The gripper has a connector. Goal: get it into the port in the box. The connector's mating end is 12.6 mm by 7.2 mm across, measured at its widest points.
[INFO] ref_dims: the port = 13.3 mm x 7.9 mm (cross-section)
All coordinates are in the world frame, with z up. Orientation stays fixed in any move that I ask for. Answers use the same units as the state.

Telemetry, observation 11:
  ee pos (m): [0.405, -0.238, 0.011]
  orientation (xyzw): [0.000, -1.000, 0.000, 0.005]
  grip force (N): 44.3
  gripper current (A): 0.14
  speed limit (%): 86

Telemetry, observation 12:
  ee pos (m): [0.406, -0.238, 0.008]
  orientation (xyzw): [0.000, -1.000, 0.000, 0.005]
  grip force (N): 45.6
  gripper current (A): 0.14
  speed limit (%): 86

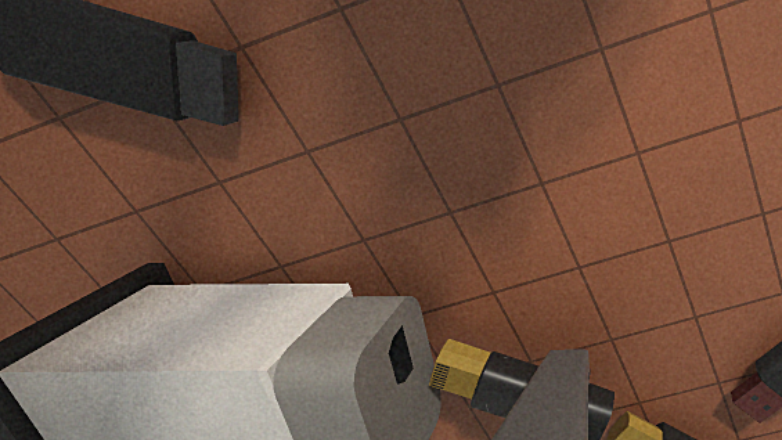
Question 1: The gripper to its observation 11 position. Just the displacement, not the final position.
[-0.001, 0.000, 0.003]

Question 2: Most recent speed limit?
86%
